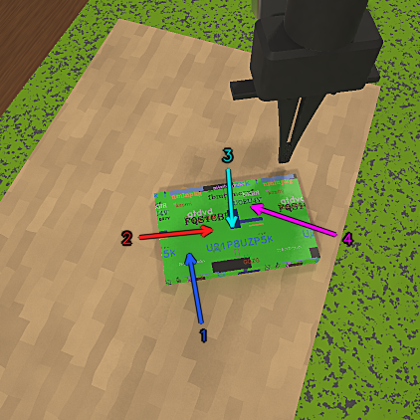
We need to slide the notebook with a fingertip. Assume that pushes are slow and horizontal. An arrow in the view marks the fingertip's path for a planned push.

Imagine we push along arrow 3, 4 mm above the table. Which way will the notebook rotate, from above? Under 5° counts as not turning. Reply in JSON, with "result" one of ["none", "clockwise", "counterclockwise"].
{"result": "none"}
